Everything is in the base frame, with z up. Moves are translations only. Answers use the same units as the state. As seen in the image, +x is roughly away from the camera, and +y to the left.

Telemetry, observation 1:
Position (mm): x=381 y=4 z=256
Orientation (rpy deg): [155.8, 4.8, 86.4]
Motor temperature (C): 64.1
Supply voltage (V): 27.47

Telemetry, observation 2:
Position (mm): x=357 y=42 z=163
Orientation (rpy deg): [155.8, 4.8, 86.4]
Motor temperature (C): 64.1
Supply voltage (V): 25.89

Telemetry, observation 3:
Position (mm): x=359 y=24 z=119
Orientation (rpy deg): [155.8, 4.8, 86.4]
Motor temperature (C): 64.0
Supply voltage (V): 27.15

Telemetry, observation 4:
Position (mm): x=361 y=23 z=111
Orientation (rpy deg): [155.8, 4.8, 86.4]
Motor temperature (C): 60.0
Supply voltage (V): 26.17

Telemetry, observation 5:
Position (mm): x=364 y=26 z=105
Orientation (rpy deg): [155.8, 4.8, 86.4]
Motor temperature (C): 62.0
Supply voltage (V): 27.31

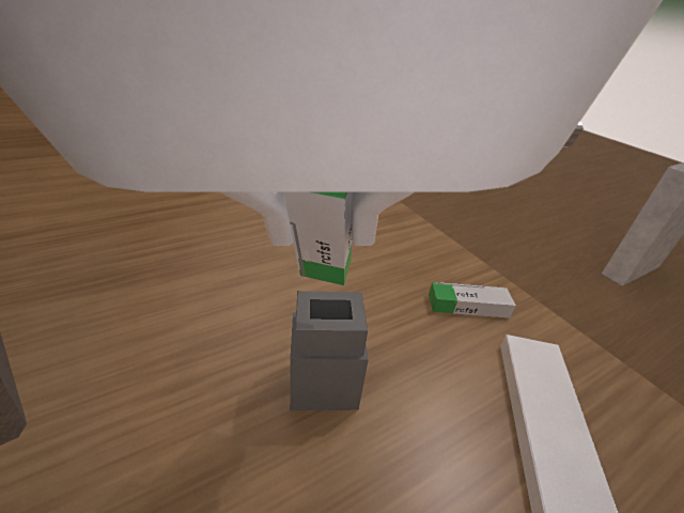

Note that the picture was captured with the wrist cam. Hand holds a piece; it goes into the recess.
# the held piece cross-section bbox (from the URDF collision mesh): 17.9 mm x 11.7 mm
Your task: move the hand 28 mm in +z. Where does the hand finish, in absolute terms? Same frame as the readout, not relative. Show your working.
Now at x=364 y=26 z=105
Move by x=0 y=0 z=28
x: 364 + 0 = 364
y: 26 + 0 = 26
z: 105 + 28 = 133
=> x=364 y=26 z=133
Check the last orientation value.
[155.8, 4.8, 86.4]
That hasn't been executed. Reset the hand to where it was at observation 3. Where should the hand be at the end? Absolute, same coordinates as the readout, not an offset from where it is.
x=359 y=24 z=119
